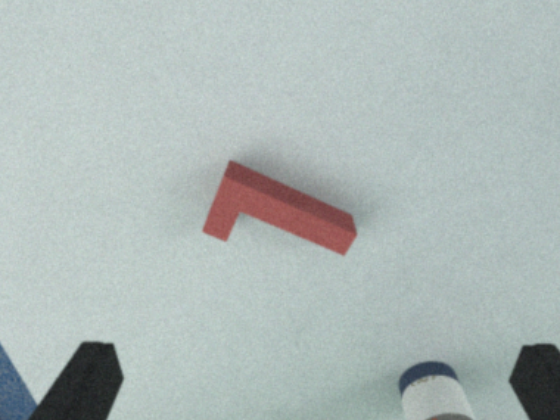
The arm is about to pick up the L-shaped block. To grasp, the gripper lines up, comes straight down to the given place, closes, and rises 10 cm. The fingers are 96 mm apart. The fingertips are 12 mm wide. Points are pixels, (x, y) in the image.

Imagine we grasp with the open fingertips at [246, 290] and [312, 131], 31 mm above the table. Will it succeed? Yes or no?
No
